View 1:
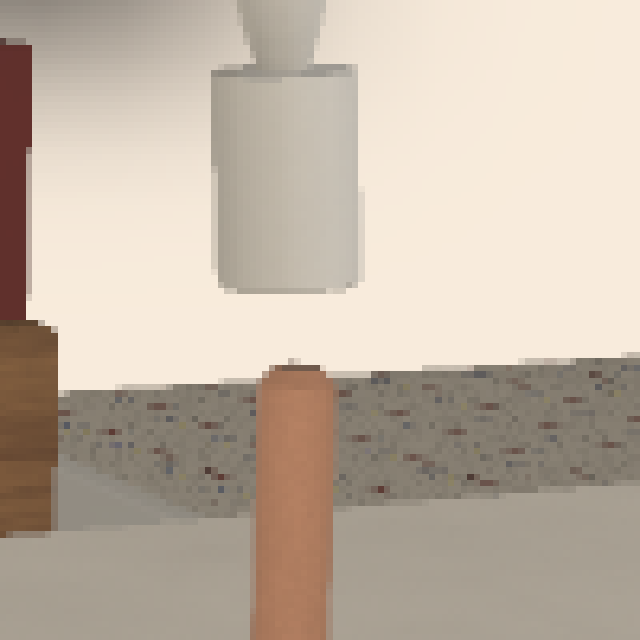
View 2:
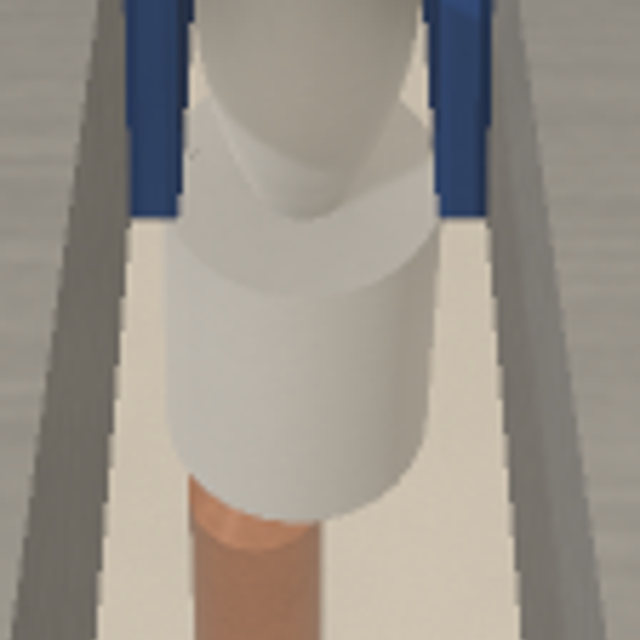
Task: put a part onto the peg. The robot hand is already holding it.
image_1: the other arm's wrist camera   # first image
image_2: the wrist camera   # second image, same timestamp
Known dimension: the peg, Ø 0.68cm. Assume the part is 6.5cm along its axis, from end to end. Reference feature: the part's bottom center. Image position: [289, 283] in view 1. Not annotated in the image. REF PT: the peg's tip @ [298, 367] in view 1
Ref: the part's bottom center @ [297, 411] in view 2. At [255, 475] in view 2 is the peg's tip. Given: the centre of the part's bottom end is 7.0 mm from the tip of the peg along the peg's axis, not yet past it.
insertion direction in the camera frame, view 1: [-0.02, 1.00, 0.09]
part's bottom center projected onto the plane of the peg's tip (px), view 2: [296, 481]
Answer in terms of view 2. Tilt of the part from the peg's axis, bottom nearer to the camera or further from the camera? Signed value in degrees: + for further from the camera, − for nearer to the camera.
-3.6
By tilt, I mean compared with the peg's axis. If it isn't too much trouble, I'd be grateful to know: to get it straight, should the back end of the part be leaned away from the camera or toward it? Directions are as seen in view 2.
Toward
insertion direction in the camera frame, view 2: [-0.01, 0.65, 0.76]
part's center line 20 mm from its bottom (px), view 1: [282, 52]
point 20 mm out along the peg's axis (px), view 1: [304, 135]
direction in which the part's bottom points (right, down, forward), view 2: [-0.02, 0.70, 0.71]
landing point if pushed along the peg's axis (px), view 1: [287, 363]
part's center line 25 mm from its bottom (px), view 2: [304, 86]
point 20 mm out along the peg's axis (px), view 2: [253, 260]
